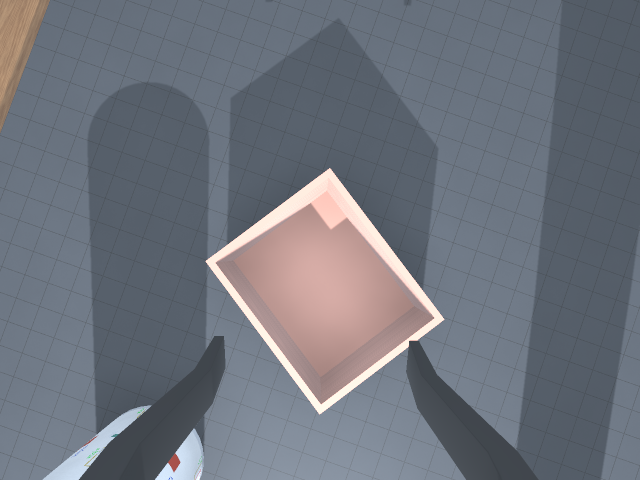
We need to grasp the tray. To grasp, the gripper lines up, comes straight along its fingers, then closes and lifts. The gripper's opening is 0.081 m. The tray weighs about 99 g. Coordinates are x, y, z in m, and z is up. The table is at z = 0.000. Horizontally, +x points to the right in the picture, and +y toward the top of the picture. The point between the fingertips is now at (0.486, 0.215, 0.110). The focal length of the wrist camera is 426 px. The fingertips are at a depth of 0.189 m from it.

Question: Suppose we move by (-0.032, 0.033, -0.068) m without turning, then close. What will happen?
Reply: It's held firmly, and lifts cleanly.

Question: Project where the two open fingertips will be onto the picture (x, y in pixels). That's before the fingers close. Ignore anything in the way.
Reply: (196, 270) and (331, 274)

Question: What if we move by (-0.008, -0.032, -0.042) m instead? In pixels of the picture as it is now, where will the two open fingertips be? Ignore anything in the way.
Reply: (227, 393) and (377, 396)

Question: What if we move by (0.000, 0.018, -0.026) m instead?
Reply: (236, 305) and (396, 308)
